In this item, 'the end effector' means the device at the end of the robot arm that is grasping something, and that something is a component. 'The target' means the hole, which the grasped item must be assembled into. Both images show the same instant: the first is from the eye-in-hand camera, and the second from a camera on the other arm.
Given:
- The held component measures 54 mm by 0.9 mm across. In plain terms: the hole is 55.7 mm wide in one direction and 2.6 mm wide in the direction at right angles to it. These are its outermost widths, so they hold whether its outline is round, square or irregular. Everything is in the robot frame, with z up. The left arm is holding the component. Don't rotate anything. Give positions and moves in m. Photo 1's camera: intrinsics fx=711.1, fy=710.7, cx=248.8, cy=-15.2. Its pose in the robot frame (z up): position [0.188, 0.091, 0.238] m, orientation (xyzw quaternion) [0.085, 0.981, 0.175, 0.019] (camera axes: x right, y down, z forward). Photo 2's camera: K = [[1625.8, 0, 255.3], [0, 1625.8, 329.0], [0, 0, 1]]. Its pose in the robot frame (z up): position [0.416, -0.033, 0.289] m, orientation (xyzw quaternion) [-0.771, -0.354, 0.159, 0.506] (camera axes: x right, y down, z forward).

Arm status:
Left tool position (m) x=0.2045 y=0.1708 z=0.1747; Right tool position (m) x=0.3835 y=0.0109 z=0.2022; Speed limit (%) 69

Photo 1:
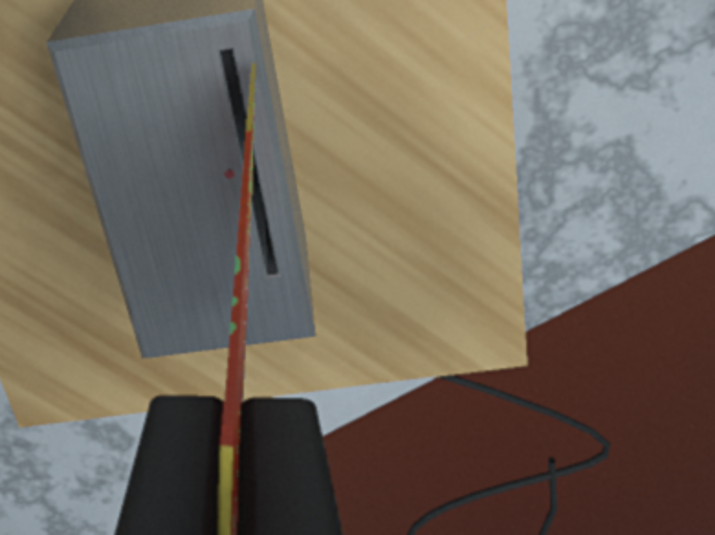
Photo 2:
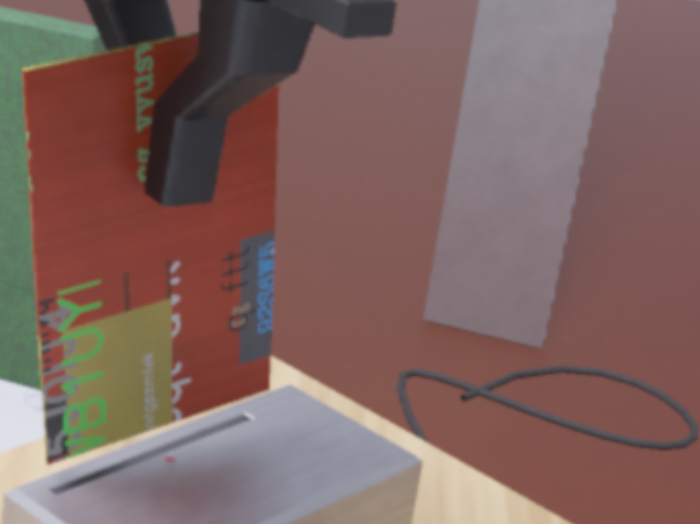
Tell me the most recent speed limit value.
69%

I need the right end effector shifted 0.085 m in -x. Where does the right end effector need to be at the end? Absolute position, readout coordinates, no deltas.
x=0.2985 y=0.0109 z=0.2022
